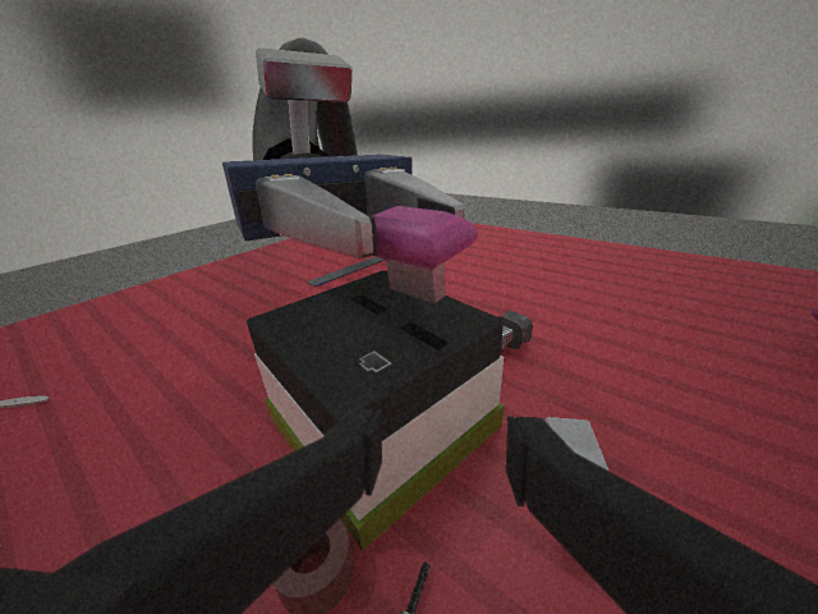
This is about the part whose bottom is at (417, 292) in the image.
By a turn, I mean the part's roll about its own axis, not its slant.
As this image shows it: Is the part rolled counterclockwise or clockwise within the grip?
counterclockwise
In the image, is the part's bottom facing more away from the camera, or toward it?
away
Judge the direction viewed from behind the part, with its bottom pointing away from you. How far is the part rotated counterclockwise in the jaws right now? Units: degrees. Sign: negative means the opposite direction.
19
